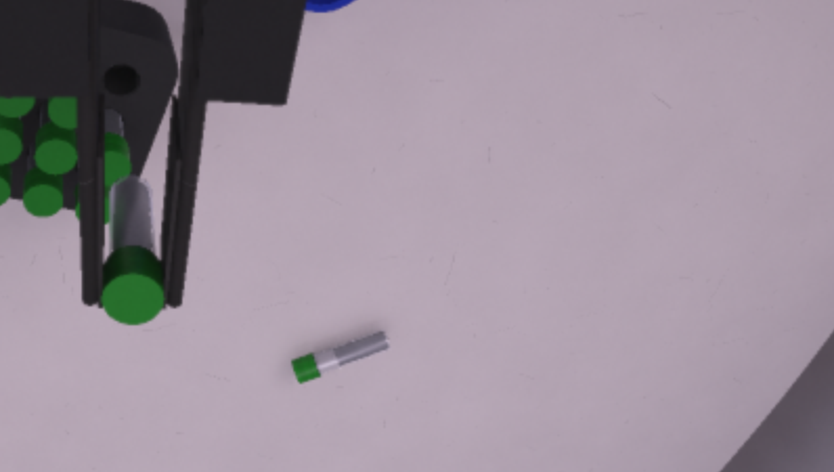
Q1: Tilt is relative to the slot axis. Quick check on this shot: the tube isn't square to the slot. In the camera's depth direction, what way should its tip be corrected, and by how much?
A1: Toward the camera, 8.4°
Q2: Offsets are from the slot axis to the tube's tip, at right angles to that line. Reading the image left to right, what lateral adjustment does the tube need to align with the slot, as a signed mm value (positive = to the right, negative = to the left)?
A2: +0.9 mm
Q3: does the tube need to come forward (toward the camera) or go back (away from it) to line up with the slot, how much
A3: back, 1.7 mm
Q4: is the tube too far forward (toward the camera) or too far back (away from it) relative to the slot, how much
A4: too far forward, 1.7 mm
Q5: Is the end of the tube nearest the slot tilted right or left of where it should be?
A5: right
